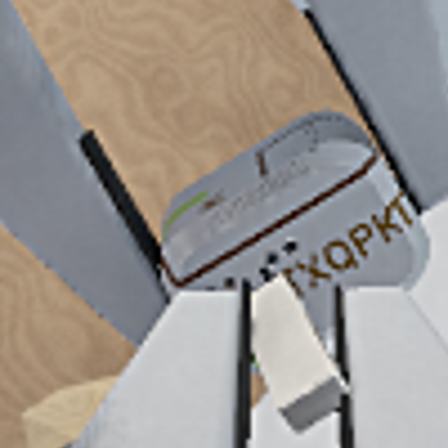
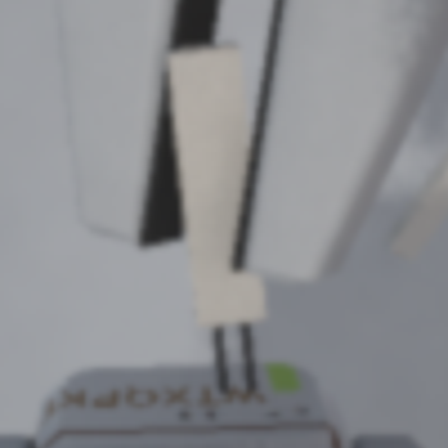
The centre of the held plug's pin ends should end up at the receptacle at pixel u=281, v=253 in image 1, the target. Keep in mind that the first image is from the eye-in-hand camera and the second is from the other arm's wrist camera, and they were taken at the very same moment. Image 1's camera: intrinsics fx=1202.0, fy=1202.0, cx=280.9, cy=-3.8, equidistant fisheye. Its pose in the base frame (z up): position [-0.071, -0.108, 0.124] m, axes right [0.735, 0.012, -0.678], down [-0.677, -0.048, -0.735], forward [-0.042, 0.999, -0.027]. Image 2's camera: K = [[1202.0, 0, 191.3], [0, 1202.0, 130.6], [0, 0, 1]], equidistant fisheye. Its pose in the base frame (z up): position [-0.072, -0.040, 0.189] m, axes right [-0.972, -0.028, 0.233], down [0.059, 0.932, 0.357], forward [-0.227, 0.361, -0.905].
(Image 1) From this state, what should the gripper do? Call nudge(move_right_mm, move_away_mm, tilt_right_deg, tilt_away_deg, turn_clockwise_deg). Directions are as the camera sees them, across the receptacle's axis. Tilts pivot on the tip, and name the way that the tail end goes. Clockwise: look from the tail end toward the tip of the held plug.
nudge(3.4, -1.2, -6, 0, 0)
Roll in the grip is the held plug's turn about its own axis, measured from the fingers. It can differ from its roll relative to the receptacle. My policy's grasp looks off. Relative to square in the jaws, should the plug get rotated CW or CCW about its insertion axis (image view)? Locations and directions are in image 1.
CW
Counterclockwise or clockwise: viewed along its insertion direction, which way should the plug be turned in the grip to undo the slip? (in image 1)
It should be turned clockwise in the grip.
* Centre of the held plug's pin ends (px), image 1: [255, 276]
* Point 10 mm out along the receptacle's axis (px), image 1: [289, 287]
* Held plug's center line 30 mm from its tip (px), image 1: [312, 395]
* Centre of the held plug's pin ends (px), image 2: [238, 391]
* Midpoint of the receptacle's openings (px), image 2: [199, 414]
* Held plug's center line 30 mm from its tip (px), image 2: [204, 67]
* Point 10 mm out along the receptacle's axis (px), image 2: [198, 314]
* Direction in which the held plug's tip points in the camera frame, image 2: [0.10, 0.98, 0.19]
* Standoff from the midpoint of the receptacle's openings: 2 mm
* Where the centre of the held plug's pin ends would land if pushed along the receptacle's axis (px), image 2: [237, 413]
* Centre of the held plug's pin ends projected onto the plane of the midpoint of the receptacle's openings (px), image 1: [253, 269]
